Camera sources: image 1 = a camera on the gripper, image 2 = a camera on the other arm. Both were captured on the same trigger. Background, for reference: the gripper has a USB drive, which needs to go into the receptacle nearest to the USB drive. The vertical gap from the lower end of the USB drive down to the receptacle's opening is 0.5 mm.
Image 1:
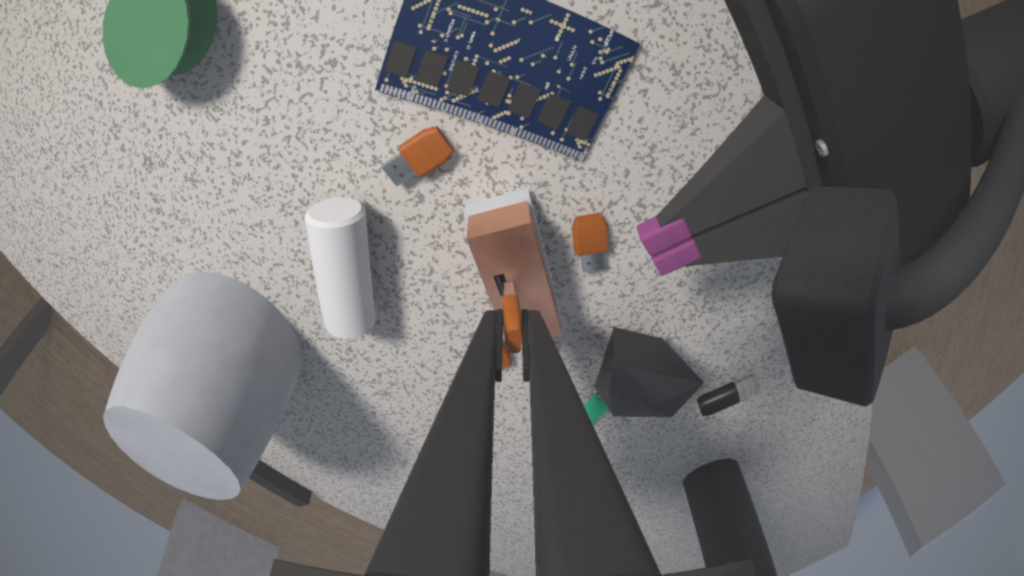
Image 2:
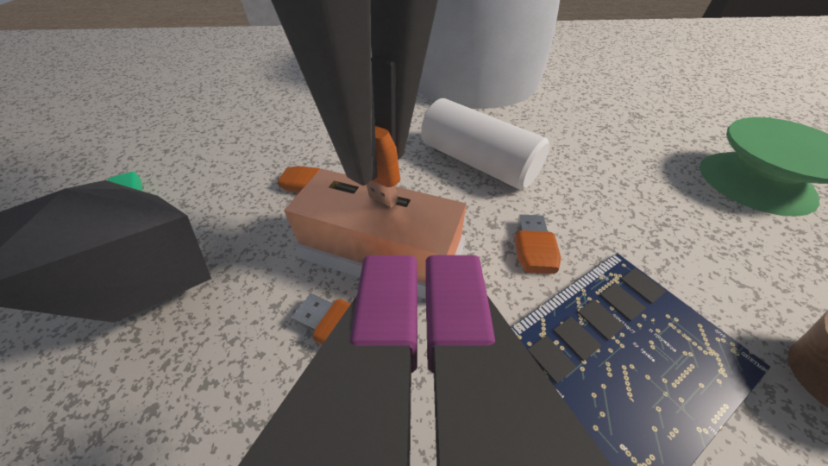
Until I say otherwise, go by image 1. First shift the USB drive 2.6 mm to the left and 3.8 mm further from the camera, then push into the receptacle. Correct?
No. That move goes the wrong way. Swing the USB drive's back end 3 deg to the left and 3 deg nearer to the camera, pivoting on its leading end. Roll it 15 deg anticlockwise, as seen from its back end. Shift the USB drive 2.6 mm to the left and 3.8 mm nearer to the camera. Then guide it straight in.
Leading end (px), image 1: [508, 292]
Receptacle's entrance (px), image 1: [502, 285]
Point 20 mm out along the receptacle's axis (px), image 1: [503, 313]
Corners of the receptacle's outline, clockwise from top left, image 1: [493, 275], [503, 273], [511, 294], [500, 296]
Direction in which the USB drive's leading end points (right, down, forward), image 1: [-0.09, -0.64, 0.77]
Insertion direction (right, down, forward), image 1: [-0.05, -0.60, 0.80]
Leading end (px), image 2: [383, 199]
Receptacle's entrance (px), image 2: [394, 199]
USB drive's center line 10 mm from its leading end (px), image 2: [379, 180]
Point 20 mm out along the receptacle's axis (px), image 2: [391, 159]
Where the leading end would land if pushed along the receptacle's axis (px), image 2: [383, 200]
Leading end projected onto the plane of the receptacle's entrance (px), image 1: [508, 291]
